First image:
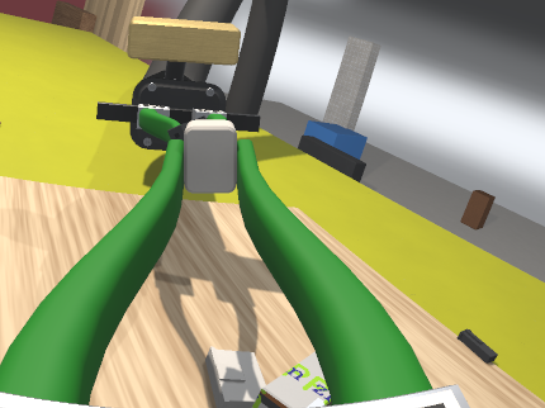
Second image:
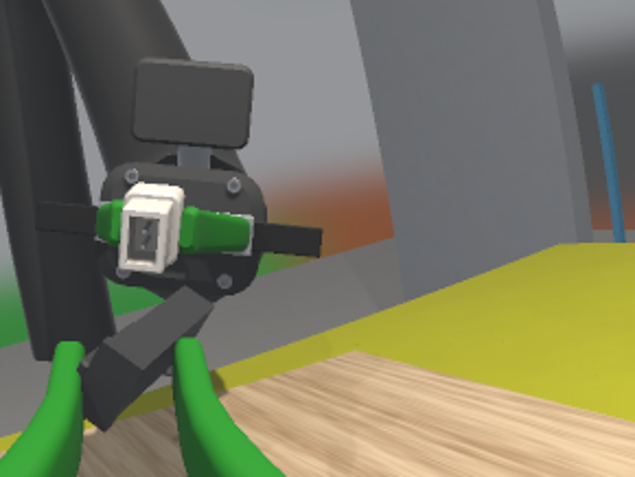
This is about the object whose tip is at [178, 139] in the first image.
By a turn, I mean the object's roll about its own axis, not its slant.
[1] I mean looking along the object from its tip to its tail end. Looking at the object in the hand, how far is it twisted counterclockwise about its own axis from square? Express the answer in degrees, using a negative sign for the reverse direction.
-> 30

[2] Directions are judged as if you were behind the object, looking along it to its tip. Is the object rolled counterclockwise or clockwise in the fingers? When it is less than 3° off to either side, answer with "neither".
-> clockwise

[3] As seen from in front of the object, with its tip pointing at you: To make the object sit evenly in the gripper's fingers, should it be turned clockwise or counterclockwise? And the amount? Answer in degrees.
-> clockwise, 30°

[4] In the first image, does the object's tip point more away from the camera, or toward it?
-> toward
